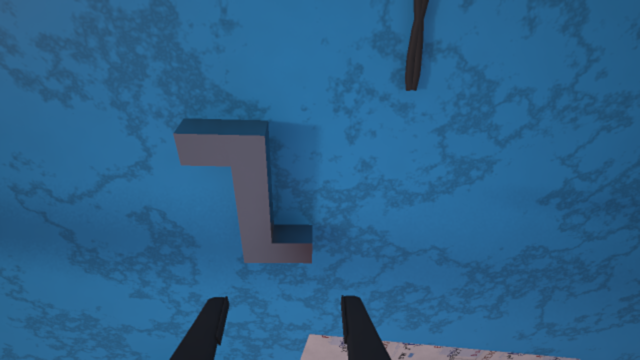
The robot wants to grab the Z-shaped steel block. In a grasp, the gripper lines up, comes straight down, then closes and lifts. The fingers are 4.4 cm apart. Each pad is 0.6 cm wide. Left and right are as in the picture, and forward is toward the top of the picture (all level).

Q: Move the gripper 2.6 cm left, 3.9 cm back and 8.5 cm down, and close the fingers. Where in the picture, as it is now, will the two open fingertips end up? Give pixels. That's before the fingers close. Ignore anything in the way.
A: (224, 223) and (291, 222)

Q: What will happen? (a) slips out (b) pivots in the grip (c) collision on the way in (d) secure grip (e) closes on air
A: d
